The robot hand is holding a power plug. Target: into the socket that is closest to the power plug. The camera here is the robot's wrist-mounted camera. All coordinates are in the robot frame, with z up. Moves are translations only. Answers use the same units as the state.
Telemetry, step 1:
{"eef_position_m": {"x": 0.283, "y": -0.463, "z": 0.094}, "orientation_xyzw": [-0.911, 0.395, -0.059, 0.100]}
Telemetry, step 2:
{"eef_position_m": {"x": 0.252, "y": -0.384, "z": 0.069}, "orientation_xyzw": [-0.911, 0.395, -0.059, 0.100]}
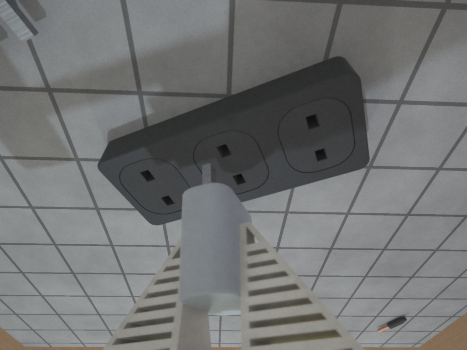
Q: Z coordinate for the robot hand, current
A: 0.069 m

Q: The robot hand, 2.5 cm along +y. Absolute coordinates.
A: {"x": 0.252, "y": -0.359, "z": 0.069}

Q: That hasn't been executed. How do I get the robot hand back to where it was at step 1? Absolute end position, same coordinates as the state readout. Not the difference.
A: {"x": 0.283, "y": -0.463, "z": 0.094}
